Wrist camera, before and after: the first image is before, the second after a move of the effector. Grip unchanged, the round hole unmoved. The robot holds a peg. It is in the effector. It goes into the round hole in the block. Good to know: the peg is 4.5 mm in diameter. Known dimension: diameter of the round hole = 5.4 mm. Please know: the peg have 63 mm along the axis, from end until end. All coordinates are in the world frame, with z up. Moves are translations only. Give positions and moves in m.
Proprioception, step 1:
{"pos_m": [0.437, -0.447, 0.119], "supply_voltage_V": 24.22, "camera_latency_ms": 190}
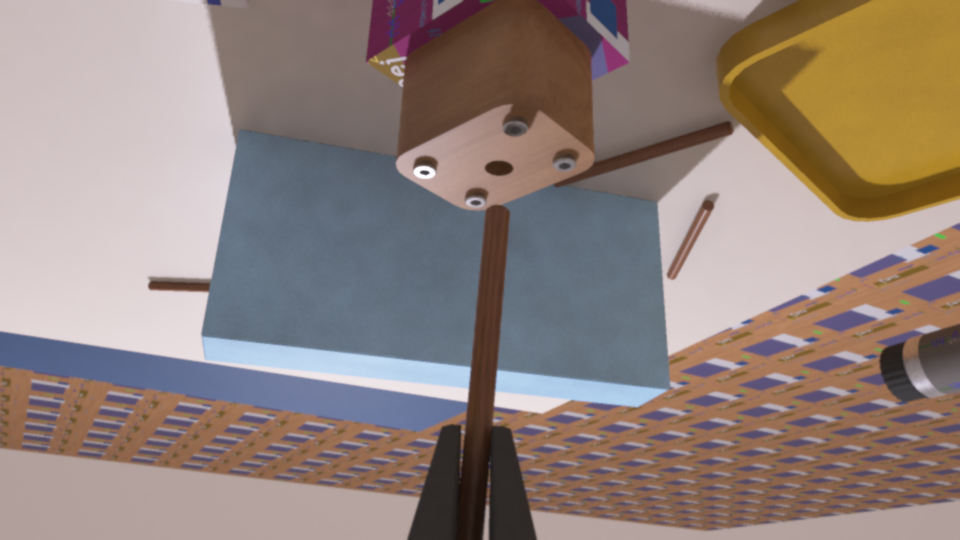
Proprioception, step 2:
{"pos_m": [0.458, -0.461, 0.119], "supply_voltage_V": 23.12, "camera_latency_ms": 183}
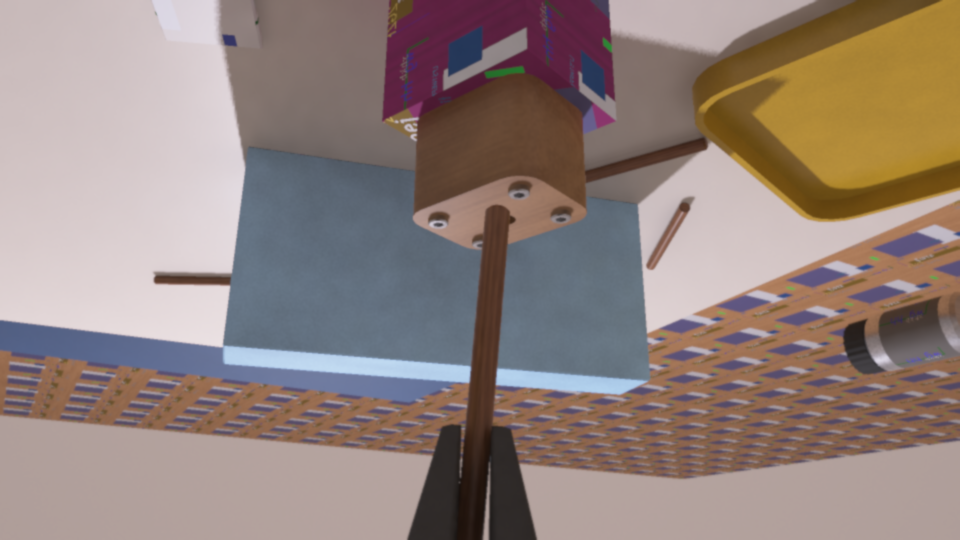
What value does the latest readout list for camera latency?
183 ms

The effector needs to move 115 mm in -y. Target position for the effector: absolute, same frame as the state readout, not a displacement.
[0.458, -0.576, 0.119]

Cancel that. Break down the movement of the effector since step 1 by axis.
[0.021, -0.014, 0.000]
